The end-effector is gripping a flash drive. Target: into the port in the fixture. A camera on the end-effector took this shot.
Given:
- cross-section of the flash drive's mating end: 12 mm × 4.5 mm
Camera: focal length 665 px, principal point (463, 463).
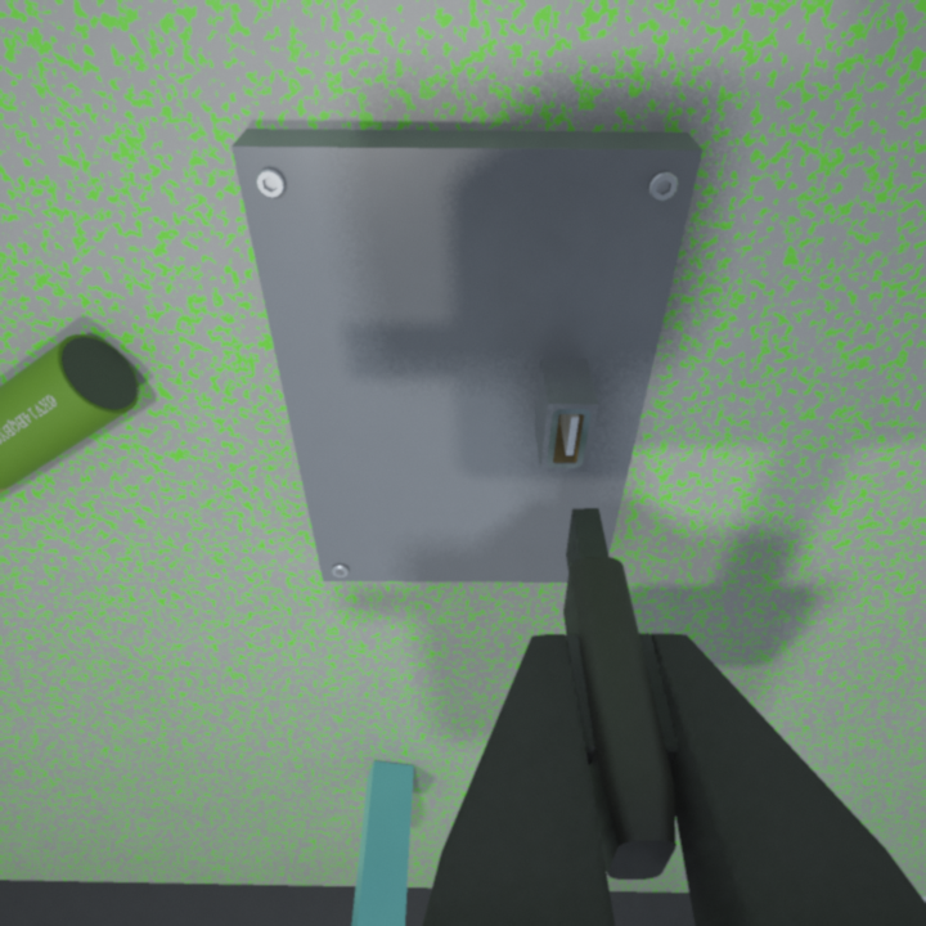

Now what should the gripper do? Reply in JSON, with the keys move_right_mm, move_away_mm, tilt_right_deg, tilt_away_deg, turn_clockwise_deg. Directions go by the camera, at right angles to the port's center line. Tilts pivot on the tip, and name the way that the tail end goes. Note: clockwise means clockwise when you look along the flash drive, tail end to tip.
{"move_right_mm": 0.6, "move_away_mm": -2.8, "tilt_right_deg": 0, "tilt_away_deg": 0, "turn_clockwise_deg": 1}
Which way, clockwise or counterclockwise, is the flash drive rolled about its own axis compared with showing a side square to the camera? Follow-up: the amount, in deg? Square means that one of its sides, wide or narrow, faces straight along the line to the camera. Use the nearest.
13° clockwise
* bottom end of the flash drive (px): (581, 531)
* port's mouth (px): (568, 439)
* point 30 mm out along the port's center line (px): (590, 559)
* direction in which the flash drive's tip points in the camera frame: [0.00, -0.66, 0.75]
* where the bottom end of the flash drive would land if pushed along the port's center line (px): (567, 450)
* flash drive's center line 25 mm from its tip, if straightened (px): (604, 661)
